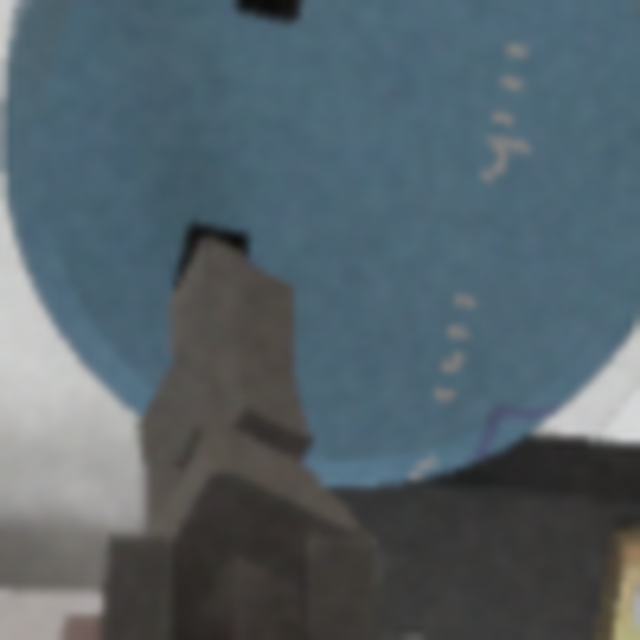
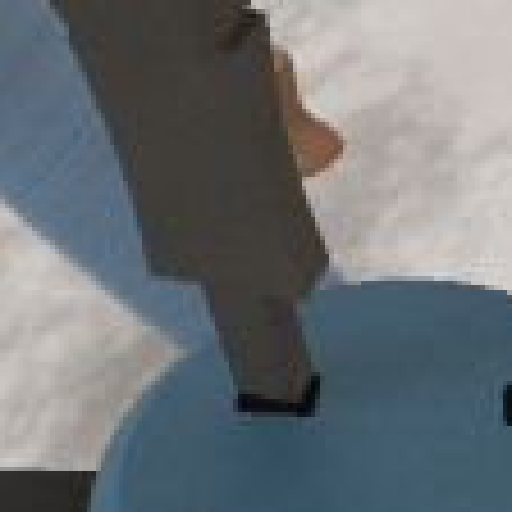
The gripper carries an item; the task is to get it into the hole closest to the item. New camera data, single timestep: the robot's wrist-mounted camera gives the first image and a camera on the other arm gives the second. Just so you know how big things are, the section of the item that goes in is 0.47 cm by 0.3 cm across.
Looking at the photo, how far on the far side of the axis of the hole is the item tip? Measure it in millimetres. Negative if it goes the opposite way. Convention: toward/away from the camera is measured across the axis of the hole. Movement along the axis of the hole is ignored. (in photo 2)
0.1

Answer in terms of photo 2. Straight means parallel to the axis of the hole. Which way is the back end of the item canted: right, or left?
It's canted left.

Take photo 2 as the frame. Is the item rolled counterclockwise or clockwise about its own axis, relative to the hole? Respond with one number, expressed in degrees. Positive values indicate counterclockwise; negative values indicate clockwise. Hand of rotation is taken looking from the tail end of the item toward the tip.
-16

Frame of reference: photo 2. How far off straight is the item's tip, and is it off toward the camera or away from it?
2°, toward the camera

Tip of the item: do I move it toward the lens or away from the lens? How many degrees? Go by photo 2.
Away from the lens, 2°
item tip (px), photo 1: [210, 279]
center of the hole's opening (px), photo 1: [210, 273]
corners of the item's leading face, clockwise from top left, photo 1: [206, 234], [252, 257], [213, 325], [168, 301]
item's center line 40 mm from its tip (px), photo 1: [231, 625]
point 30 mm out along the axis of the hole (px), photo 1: [239, 440]
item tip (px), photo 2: [275, 381]
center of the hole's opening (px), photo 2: [278, 392]
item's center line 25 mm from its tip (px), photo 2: [183, 88]
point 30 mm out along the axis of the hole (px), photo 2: [232, 30]
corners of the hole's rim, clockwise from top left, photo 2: [244, 371], [320, 375], [313, 415], [235, 410]
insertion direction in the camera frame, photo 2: [-0.01, 0.74, 0.67]
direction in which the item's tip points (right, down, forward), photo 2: [0.12, 0.74, 0.66]
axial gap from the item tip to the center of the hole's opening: 1.0 mm
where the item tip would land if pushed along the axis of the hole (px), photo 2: [277, 392]
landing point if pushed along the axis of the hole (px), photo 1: [209, 274]

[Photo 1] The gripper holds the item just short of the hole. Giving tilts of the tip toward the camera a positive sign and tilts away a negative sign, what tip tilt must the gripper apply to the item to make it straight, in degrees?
-7°

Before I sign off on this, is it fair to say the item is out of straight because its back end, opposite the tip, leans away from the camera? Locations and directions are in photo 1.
Yes
